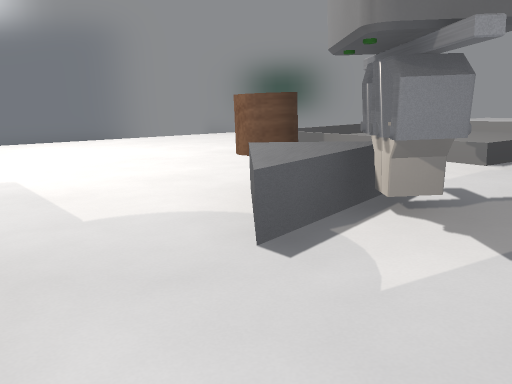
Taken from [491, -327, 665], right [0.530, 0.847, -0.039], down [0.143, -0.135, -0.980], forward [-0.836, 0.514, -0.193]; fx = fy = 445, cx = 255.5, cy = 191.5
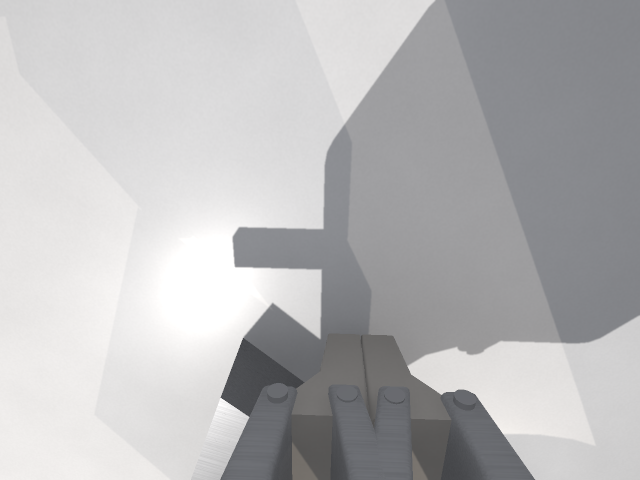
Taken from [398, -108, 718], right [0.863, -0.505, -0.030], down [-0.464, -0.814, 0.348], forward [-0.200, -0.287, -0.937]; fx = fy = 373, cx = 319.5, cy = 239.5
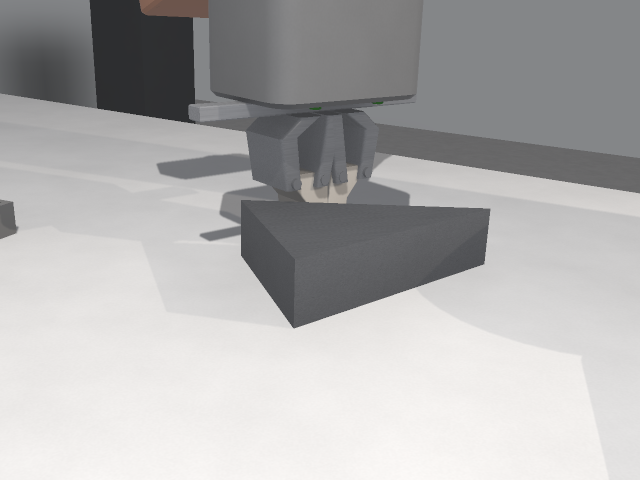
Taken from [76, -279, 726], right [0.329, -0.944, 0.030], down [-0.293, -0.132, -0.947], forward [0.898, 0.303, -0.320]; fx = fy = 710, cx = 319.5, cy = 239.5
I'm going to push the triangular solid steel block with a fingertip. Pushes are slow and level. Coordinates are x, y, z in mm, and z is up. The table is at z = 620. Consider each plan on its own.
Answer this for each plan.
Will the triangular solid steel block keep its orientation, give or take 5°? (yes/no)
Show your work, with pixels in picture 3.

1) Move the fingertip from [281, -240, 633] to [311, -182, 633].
Center of mass: [344, 249]
Path: [406, 313] to [274, 258]
Looking along the push, its line passes 28 mm left of the center of mass.
Pushing on the left turns it clockwise.
Answer: no

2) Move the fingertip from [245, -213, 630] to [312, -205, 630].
Center of mass: [344, 249]
Path: [287, 354] to [333, 272]
The line of the push goes through the center of mass.
The fingertip meets that side 53° from head-on, so it slides along it, and the force ends up left of the center of mass.
That turns it clockwise.
Answer: no
